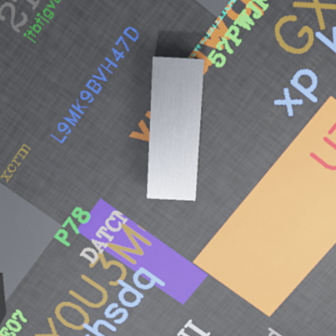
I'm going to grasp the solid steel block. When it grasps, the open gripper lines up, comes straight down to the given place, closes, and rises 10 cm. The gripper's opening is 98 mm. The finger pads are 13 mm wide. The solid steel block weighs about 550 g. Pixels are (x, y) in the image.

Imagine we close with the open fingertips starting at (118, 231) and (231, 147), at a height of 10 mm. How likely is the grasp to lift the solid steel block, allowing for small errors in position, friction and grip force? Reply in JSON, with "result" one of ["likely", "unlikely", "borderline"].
{"result": "unlikely"}
